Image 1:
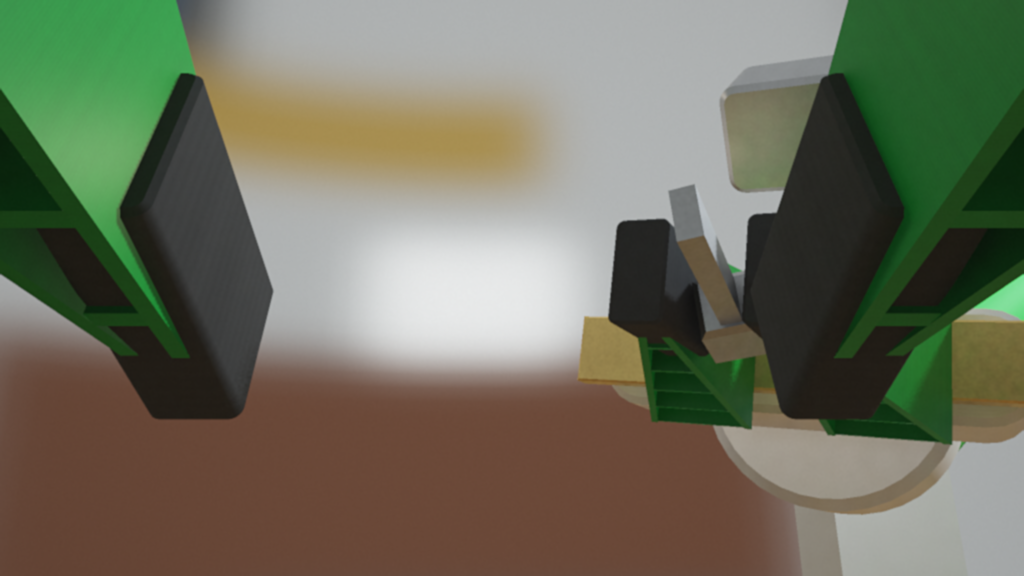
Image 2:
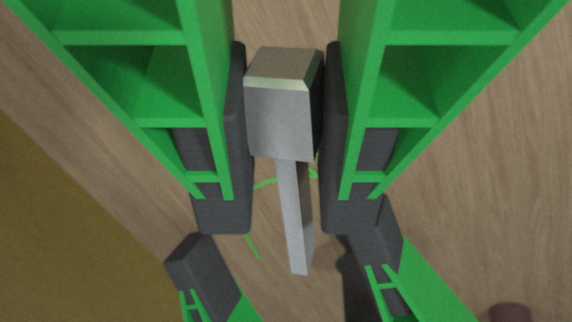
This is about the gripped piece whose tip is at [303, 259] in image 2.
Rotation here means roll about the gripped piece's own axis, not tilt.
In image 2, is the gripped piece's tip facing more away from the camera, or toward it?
away

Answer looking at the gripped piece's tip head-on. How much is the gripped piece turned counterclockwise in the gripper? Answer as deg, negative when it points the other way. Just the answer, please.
15

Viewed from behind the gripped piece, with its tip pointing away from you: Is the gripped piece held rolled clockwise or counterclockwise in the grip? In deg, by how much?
clockwise, 15°
